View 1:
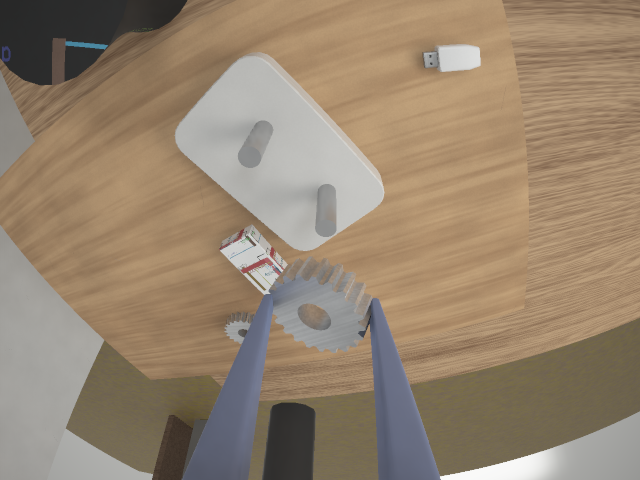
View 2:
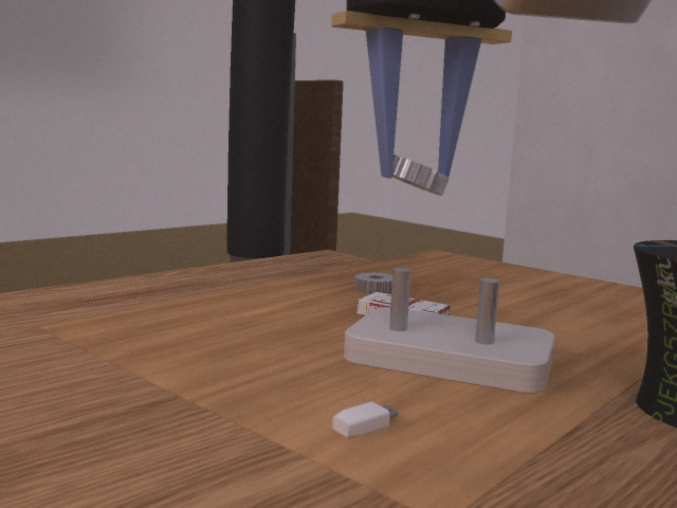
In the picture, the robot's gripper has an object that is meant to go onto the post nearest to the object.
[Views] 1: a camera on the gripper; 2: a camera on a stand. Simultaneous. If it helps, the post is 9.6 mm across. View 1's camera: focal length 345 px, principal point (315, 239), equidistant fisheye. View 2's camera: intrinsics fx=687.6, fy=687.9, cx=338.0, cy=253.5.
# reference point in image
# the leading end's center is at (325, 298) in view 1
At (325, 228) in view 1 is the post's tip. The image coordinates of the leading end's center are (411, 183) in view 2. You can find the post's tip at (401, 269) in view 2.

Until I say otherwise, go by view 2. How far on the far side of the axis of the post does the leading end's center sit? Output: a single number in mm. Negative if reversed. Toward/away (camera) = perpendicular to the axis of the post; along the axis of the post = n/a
-4.4

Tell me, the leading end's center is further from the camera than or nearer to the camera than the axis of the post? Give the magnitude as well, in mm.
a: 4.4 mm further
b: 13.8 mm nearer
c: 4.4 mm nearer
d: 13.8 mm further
c

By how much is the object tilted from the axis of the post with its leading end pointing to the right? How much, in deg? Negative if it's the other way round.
-19

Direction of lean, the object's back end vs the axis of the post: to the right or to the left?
Right

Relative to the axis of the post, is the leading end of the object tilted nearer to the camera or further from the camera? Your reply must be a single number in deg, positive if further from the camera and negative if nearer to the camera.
-8
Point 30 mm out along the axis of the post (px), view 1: (324, 275)
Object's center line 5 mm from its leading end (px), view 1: (319, 308)
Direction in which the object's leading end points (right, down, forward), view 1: [0.39, -0.52, 0.76]
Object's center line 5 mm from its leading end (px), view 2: (415, 174)
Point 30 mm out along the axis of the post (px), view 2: (405, 213)
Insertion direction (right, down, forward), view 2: [-0.04, 0.98, 0.19]
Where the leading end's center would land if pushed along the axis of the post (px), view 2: (406, 271)
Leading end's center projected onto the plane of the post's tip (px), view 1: (327, 219)

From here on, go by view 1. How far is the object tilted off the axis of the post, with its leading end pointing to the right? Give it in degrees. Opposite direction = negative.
20

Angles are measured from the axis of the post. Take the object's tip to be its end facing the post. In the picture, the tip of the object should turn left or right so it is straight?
left
